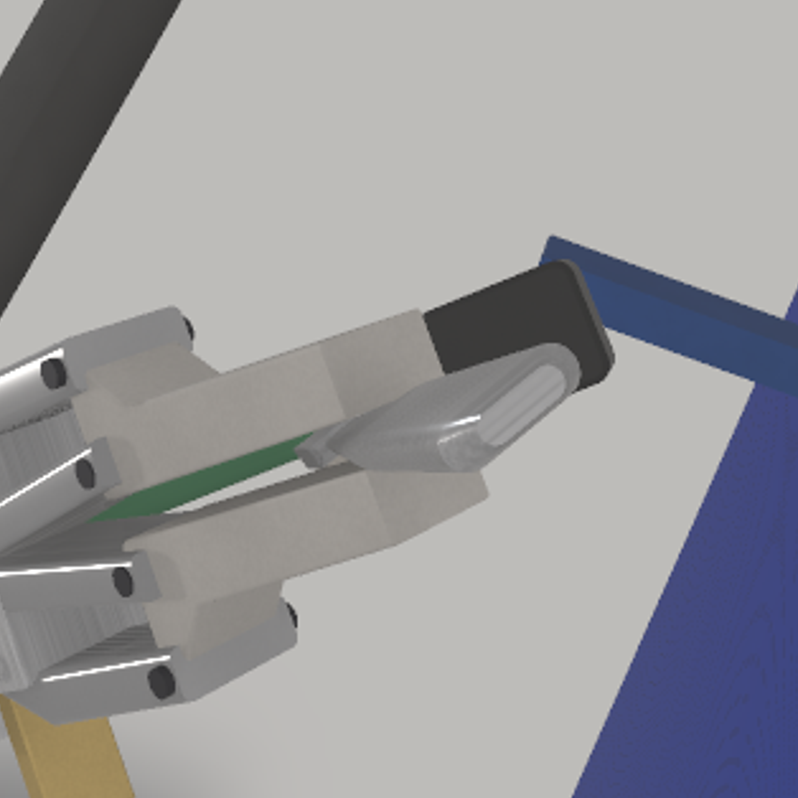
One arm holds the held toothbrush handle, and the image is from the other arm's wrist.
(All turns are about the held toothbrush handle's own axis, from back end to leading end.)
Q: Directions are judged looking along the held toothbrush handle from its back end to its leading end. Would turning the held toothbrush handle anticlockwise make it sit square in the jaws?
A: yes
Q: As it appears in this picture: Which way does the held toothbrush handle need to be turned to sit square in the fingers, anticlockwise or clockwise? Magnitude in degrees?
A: clockwise, 17°
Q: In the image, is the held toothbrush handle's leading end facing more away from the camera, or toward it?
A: toward
